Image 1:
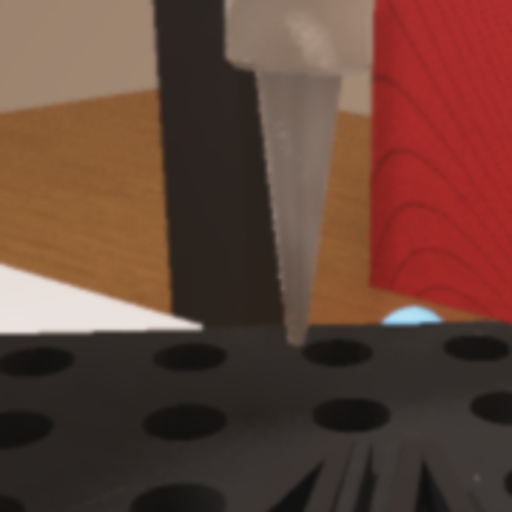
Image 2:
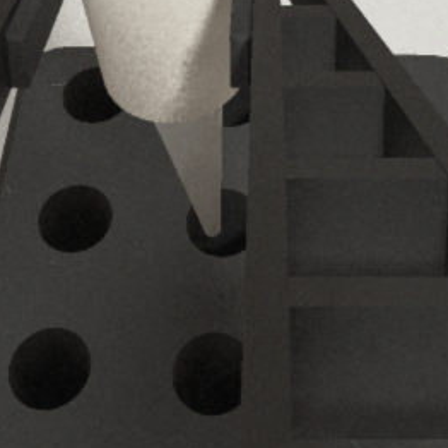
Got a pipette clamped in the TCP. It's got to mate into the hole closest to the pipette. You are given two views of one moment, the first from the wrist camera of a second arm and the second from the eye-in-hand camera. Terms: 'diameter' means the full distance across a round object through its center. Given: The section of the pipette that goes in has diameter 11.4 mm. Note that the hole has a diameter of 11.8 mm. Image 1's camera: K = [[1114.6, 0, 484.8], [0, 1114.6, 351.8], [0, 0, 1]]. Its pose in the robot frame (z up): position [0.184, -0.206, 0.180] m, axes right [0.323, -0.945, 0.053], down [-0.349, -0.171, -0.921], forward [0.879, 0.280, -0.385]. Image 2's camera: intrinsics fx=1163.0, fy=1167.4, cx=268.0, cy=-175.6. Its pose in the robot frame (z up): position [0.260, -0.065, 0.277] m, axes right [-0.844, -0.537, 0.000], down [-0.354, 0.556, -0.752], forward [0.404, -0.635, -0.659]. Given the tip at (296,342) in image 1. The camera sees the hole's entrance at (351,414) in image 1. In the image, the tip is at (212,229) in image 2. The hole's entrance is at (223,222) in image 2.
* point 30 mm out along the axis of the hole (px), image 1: (352,216)
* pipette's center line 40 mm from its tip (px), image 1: (300,51)
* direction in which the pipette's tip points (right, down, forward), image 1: [-0.06, 0.95, 0.30]
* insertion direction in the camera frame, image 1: [-0.05, 0.92, 0.39]
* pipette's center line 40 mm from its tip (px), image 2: (175,53)
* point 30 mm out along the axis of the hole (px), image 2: (217,109)
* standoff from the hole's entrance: 11.3 mm
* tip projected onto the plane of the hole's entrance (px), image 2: (214,268)
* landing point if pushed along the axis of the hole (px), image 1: (297,414)

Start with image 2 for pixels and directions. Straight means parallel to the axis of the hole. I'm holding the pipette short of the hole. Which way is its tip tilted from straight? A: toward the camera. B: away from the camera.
A

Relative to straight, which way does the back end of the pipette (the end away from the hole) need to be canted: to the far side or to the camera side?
Camera side

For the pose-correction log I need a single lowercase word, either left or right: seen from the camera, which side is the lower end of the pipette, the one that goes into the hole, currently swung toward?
right

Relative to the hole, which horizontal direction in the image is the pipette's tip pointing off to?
Right

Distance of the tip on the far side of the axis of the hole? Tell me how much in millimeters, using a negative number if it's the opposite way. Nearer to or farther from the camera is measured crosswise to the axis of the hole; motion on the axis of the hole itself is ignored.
-7.6

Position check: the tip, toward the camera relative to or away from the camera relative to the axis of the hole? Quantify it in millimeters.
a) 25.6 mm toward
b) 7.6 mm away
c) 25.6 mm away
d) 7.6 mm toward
d

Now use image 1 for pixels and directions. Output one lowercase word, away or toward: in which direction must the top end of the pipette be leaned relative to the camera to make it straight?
toward

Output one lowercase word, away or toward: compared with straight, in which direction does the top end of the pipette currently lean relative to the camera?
away
